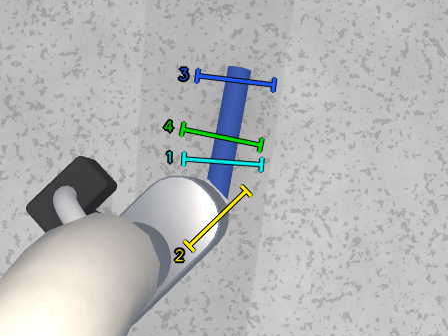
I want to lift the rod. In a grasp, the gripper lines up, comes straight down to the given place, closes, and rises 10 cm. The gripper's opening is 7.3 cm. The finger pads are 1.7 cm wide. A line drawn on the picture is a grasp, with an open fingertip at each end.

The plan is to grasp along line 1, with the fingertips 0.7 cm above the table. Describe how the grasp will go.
It's held firmly, and lifts cleanly.
